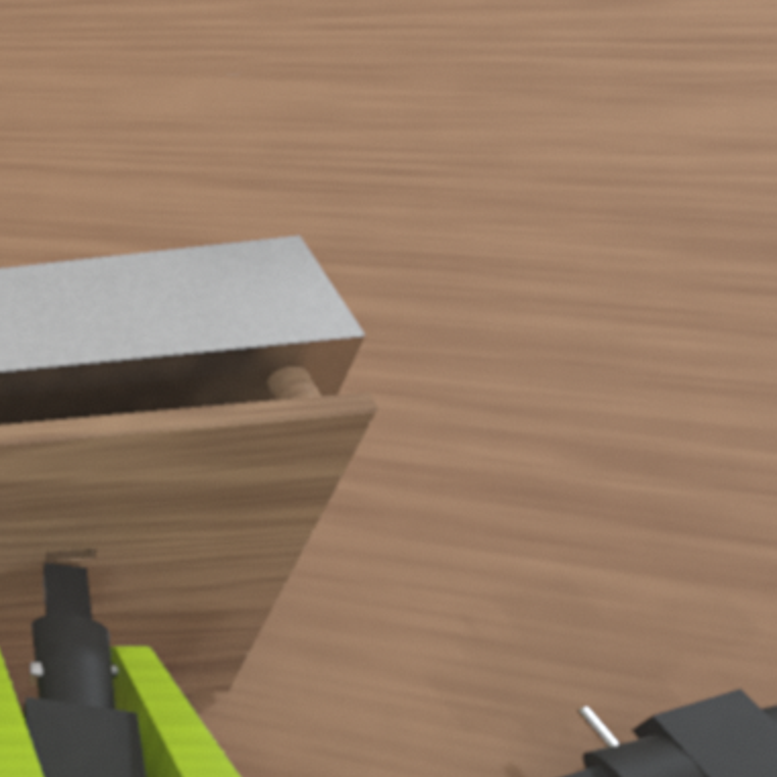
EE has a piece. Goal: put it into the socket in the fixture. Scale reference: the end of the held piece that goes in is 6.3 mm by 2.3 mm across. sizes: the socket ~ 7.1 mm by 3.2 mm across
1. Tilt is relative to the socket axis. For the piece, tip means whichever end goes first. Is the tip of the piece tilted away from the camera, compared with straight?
Yes

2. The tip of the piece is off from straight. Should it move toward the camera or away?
toward

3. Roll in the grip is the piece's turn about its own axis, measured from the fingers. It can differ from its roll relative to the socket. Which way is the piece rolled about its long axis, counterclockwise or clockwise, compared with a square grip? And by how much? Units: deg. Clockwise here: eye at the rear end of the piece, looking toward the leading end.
Counterclockwise, 6°

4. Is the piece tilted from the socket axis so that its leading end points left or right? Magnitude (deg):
Right, 9°

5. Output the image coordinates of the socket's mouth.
[70, 555]

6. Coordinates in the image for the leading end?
[64, 568]

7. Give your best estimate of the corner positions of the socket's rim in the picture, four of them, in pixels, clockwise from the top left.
[46, 552], [95, 548], [93, 558], [45, 562]

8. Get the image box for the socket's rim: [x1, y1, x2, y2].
[45, 548, 95, 562]

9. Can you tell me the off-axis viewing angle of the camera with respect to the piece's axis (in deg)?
58°

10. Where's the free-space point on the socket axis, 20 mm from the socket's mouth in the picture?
[109, 701]

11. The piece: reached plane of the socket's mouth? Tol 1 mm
Yes

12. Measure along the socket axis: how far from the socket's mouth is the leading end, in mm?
0.8 mm

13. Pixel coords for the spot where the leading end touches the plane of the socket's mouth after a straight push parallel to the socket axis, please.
[63, 563]

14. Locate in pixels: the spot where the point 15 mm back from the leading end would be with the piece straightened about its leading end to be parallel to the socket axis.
[92, 674]
